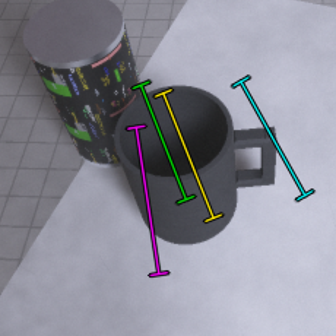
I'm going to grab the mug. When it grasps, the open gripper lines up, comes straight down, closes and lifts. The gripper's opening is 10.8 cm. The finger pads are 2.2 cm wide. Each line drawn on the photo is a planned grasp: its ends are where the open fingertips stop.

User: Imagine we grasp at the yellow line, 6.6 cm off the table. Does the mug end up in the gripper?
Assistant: Yes.
